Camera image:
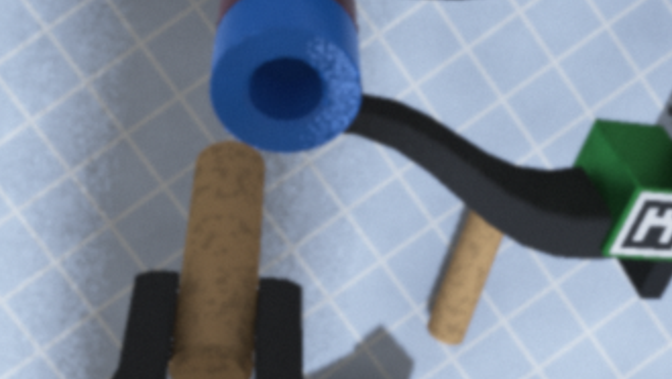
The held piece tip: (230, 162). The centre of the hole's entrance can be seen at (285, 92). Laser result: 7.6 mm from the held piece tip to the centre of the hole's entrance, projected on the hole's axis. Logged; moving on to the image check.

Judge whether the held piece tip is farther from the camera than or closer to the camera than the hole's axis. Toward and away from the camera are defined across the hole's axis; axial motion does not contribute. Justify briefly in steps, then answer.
Tip at (230, 162), hole at (285, 92)
Gap along the axis ≈ 7.6 mm
Pushed straight in, it lands at (233, 131)
Its miss has a component of 40.9 px farther from the camera
Scale that way ≈ 5.48 px/mm
Offset = 40.9 / 5.48 = 7.5 mm
Answer: Farther
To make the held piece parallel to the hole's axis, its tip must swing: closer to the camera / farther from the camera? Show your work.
Tip at (230, 162)
30 mm back along its center line: (214, 332)
If it were straight, that would be at (216, 313)
The difference has a component of 19.7 px farther from the camera
At about 6.05 px/mm, that's 19.7 / 6.05 = 3.3 mm
Its back end leans asin(3.3 / 30) = 6° that way, so its tip points closer to the camera
Answer: Farther
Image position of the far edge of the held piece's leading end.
(229, 183)
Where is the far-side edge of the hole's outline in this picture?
(283, 124)
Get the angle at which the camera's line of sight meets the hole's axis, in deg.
35°
